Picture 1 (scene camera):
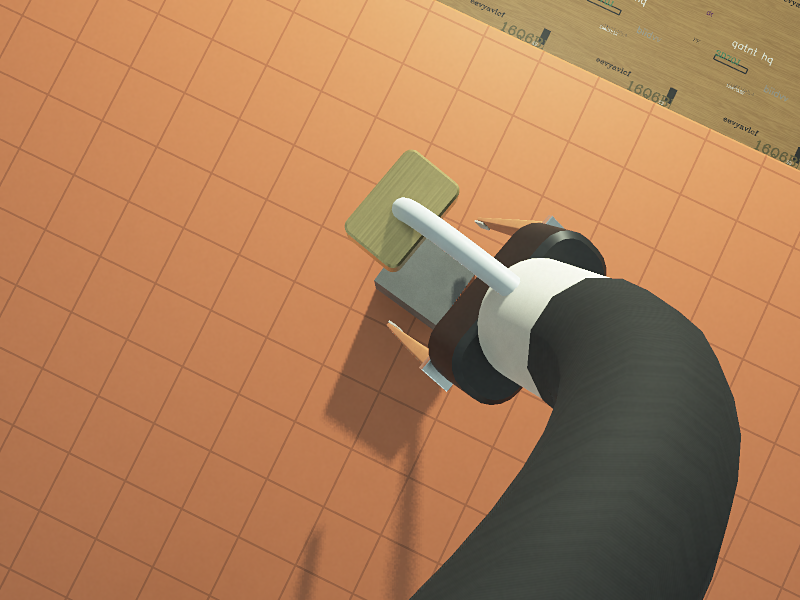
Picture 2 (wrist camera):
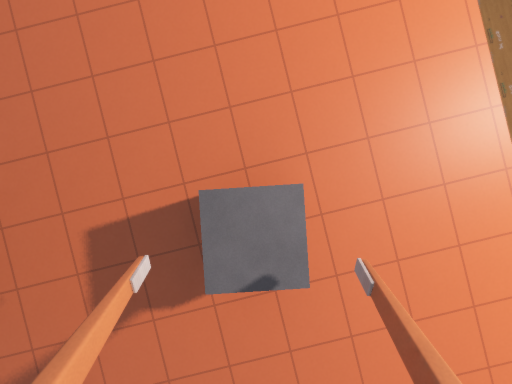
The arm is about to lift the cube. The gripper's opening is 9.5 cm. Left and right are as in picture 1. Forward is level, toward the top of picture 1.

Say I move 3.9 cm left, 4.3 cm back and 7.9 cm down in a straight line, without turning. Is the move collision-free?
No
